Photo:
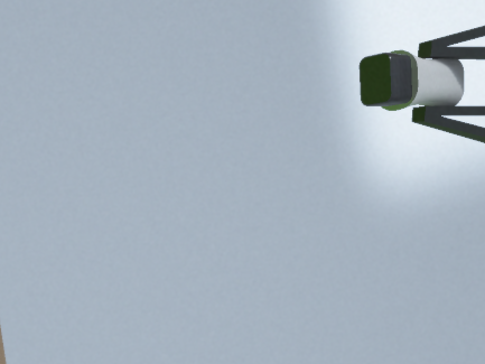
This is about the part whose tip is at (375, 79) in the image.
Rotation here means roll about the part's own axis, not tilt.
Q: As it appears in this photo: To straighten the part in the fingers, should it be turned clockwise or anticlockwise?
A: Clockwise
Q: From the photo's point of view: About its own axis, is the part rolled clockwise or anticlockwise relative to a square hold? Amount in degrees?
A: Anticlockwise, 7°
